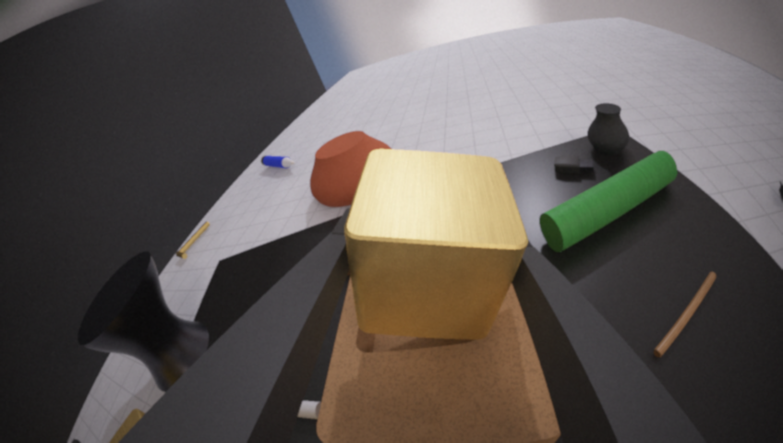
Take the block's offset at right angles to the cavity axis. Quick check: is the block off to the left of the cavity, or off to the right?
It's off to the right.

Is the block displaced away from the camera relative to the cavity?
No

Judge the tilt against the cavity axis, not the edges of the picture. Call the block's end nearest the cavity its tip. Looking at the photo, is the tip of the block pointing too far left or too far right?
It's pointing too far left.

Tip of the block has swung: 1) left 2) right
1

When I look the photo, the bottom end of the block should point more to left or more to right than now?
right

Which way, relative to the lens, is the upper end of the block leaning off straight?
Toward the lens

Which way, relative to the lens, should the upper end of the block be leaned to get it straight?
Away from the lens

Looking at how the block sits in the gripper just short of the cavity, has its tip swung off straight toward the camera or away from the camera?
Its tip has swung 8° away from the camera.
